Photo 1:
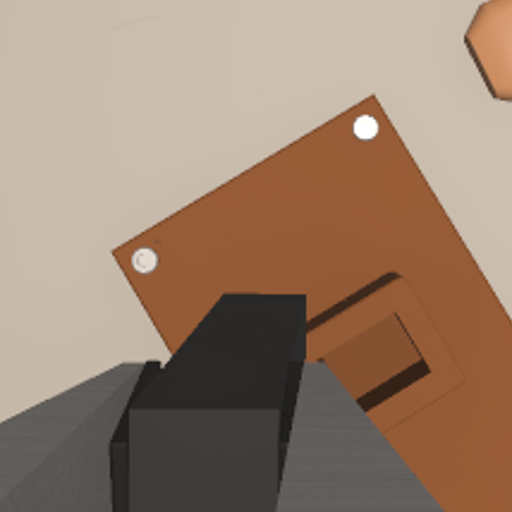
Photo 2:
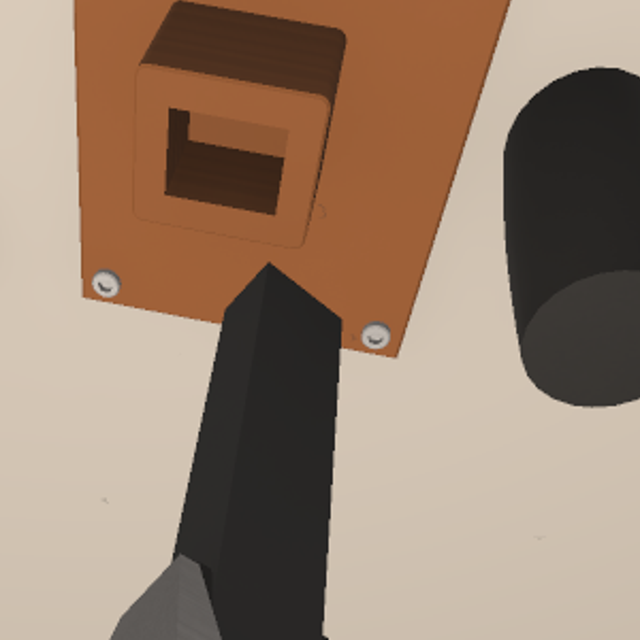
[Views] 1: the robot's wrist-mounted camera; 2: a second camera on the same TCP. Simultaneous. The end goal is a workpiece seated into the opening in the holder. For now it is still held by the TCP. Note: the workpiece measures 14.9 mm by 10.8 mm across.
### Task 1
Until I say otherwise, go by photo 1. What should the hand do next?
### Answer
Tilt the workpiece's back end 4° toward the top of the picture, pivoting on its tip. Roll it 31° counterclockwise, as seen from its back end. Shift the workpiece 20 mm right and 9 mm toward the bottom of the picture. Then slide it straight in.
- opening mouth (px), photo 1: x=374, y=365
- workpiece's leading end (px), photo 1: x=265, y=323
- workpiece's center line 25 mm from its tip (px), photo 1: x=253, y=350
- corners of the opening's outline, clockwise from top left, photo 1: x=316, y=359, x=395, y=311, x=431, y=371, x=353, y=420
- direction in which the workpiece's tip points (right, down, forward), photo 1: [0.01, 0.00, 1.00]
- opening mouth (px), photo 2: x=224, y=163
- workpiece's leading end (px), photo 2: x=283, y=313
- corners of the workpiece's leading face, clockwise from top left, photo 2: x=268, y=261, x=342, y=318, x=297, y=361, x=225, y=308
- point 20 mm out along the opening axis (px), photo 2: x=197, y=237
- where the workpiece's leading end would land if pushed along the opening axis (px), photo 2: x=290, y=285
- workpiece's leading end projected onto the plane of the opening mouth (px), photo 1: x=267, y=319

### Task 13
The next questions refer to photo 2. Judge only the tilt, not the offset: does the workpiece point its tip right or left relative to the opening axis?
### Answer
left

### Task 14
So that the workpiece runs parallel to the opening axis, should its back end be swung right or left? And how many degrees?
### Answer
left, 3°
